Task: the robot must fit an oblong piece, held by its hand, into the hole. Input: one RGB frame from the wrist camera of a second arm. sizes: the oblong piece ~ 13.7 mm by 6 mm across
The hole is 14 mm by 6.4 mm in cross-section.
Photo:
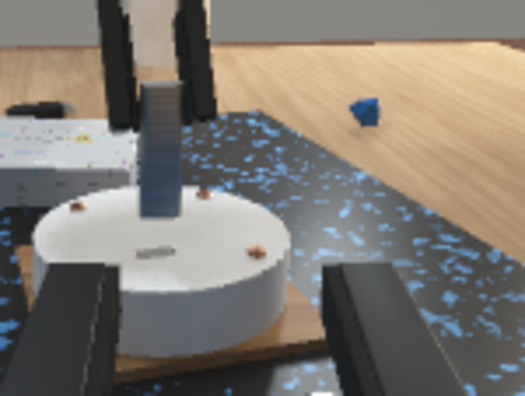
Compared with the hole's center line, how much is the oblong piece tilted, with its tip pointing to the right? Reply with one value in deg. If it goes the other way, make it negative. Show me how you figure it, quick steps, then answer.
Tip at (159, 215)
30 mm back along its center line: (161, 122)
If it were straight, that would be at (160, 122)
The difference has a component of 0.8 px to the right
At about 3.29 px/mm, that's 0.8 / 3.29 = 0.2 mm
Its back end leans asin(0.2 / 30) = 0° that way
=> 0

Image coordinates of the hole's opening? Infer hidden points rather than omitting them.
(154, 253)

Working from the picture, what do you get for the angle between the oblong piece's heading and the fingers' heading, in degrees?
25°

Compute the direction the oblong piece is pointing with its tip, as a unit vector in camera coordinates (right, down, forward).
[-0.02, 0.97, 0.24]

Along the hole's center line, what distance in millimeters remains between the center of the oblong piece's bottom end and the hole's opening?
15.2 mm
